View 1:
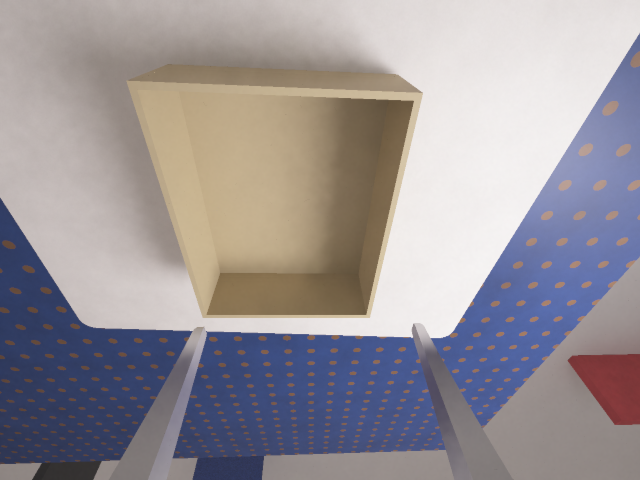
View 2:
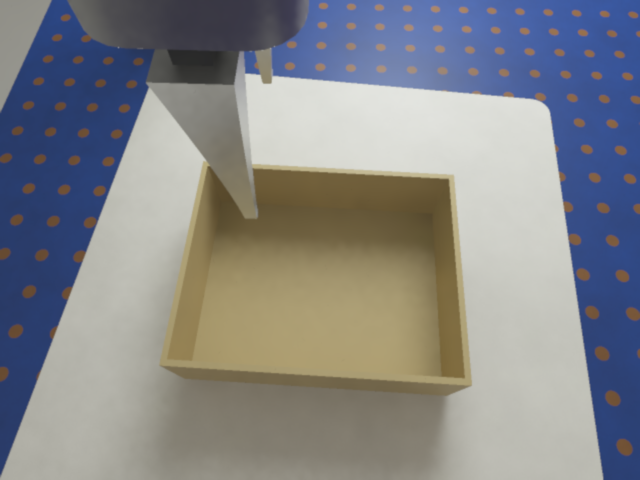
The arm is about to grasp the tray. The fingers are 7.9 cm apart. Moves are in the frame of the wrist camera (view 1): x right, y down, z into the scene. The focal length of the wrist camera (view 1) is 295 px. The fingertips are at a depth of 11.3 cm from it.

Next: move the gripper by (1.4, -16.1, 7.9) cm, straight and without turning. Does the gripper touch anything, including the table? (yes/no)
yes

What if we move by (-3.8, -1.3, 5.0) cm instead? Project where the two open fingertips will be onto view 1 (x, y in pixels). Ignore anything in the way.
(171, 278) and (315, 276)

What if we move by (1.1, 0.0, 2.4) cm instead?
(250, 314) and (420, 311)

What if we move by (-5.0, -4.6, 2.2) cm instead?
(112, 212) and (288, 211)
